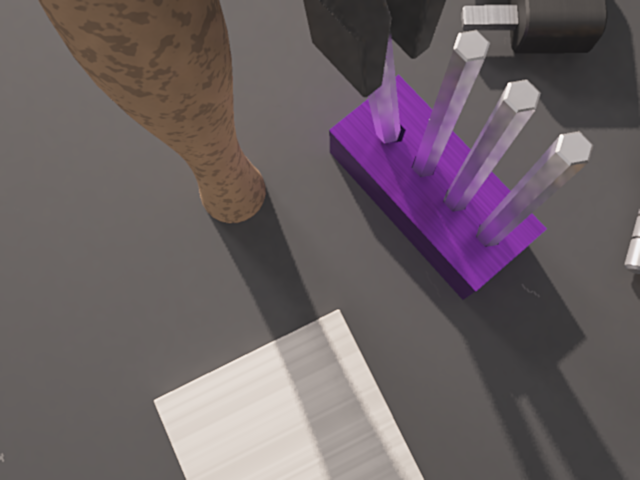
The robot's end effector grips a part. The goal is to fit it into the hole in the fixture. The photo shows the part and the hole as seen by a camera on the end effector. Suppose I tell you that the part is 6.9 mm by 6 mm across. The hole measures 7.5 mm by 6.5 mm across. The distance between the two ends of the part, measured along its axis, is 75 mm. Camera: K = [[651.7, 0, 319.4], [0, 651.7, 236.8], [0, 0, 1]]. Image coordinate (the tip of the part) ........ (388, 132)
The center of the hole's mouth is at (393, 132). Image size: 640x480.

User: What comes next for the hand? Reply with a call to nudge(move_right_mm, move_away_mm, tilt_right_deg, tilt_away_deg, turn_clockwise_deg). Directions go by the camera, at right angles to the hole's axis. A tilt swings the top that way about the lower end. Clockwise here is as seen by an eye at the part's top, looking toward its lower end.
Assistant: nudge(1.3, 1.1, 6, 8, 0)
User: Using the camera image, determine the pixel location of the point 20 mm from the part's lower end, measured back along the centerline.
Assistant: (384, 111)
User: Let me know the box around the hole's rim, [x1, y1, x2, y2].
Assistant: [381, 121, 405, 143]
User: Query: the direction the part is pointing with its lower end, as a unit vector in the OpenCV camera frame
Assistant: [0.15, 0.12, 0.98]
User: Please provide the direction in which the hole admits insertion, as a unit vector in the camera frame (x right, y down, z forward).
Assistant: [0.02, 0.23, 0.97]
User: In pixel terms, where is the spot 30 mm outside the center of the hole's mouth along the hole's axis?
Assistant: (403, 85)
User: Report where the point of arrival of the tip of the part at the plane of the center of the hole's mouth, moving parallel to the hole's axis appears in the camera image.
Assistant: (387, 134)
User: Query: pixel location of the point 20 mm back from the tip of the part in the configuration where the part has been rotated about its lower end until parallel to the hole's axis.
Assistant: (394, 102)
